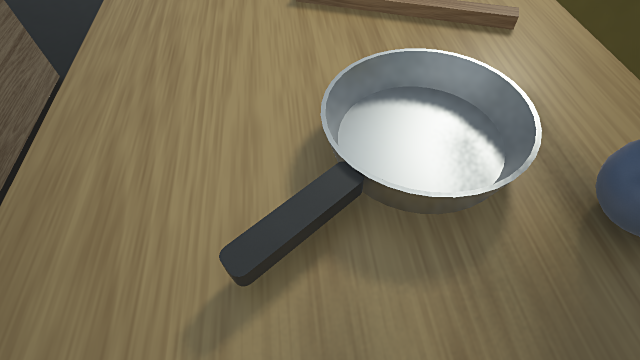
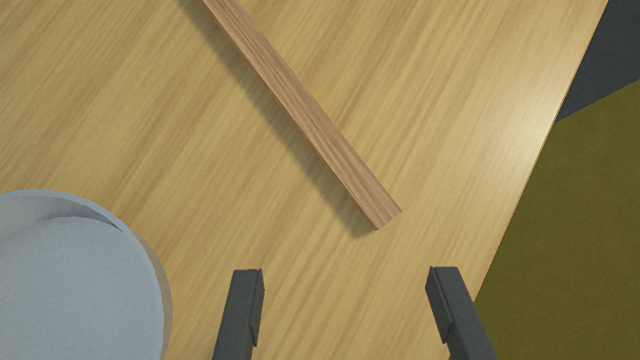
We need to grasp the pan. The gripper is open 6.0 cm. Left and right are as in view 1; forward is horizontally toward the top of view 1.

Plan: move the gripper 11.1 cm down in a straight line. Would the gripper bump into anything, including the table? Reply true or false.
true
